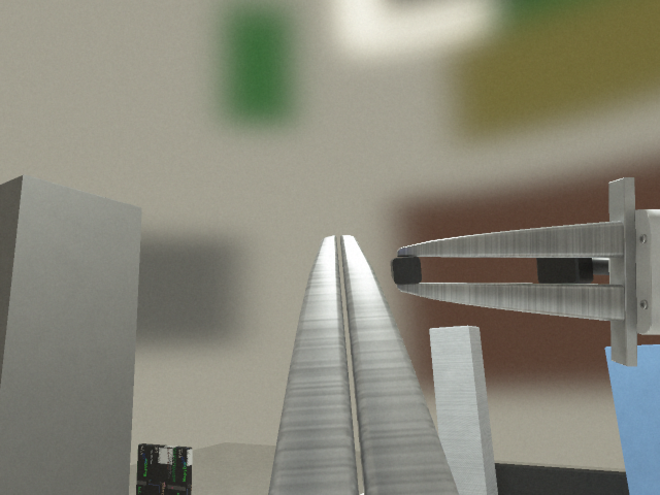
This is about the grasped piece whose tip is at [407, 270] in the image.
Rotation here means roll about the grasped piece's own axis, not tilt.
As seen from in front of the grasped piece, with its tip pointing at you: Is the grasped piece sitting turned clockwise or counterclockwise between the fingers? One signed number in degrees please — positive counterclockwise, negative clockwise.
5
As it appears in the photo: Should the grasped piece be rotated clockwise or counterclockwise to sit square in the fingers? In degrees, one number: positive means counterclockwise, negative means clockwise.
-5
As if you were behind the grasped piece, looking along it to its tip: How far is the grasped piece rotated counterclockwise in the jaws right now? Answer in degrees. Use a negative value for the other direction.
-5
